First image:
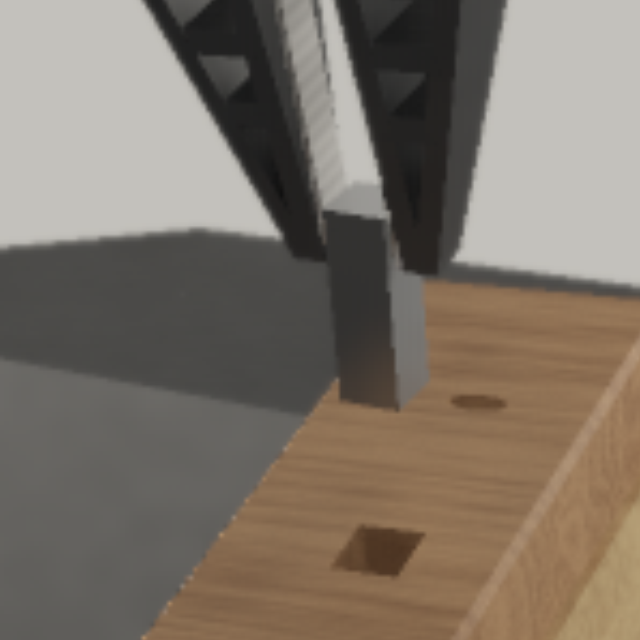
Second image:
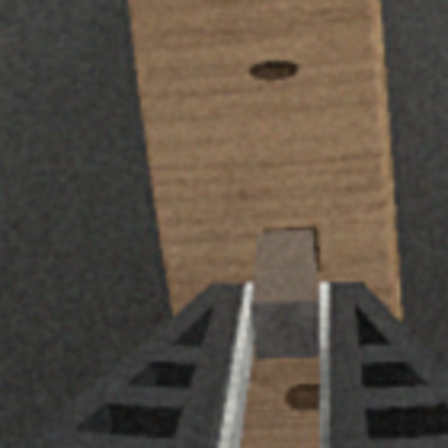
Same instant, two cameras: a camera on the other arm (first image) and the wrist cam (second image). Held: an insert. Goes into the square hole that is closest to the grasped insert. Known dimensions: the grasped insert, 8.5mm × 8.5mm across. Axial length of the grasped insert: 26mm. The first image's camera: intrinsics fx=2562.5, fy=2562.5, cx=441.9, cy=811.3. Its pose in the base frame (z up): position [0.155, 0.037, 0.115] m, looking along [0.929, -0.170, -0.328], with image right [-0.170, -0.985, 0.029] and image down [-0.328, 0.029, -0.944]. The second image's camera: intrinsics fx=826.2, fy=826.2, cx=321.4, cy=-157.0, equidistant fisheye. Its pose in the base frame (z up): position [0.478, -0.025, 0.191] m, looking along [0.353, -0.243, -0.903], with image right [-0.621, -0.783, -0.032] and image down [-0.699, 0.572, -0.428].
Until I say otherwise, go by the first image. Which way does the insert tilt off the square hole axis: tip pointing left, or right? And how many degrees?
Left, 5.6°
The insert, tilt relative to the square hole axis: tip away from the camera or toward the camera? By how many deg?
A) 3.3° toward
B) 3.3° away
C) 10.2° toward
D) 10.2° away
A
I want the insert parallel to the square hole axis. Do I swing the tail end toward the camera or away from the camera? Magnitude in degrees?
Toward, 3.3°
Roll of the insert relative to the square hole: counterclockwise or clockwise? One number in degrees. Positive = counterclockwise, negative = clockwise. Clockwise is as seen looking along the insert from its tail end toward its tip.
-3.2
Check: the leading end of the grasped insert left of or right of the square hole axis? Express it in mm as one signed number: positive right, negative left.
+5
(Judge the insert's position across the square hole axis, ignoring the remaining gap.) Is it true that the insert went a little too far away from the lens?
Yes
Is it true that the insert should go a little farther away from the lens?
No
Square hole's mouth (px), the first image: [378, 550]
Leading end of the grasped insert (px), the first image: [384, 391]
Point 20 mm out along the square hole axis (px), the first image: [352, 422]
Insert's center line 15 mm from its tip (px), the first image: [376, 284]
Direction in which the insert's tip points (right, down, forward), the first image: [0.06, 0.79, 0.62]
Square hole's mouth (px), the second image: [292, 250]
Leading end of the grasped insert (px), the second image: [285, 255]
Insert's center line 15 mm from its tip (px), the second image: [286, 294]
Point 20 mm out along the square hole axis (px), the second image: [288, 307]
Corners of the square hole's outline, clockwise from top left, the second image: [263, 229], [317, 225], [321, 271], [268, 274]
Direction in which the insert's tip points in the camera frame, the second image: [-0.05, 0.11, 0.99]
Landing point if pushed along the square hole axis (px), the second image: [289, 206]
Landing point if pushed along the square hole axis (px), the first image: [407, 510]
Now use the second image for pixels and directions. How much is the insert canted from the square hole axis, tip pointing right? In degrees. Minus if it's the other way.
-2.2
